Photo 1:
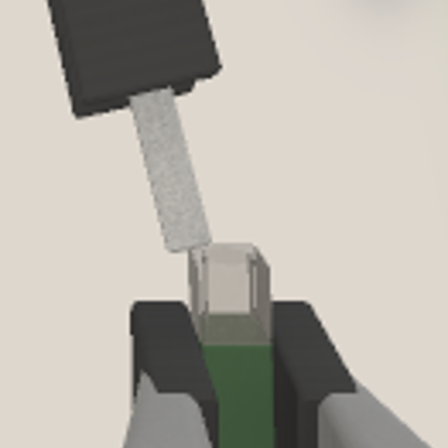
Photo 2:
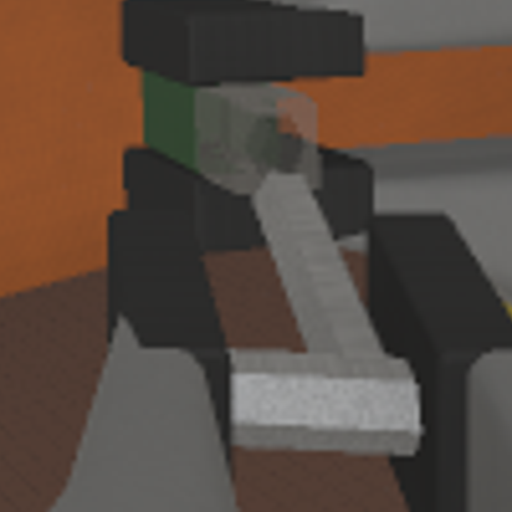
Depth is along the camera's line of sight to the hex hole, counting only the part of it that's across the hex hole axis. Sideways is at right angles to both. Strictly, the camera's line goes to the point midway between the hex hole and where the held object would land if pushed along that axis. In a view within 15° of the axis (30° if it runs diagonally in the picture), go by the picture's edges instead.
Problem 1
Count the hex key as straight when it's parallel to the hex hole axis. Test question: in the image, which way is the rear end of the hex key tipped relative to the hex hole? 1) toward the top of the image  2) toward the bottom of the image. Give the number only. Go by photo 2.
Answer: 2
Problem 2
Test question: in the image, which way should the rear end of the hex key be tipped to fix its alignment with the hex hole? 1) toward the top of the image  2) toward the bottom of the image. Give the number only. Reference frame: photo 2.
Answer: 1
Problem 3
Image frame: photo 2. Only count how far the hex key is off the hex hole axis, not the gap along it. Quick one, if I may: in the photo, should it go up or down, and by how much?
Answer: Up, 4.2 mm
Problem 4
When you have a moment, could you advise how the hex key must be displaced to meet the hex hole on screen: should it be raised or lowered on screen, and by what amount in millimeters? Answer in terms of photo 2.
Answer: Raised, 4.2 mm
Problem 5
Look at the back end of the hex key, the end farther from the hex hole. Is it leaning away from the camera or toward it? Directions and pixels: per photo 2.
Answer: Toward it
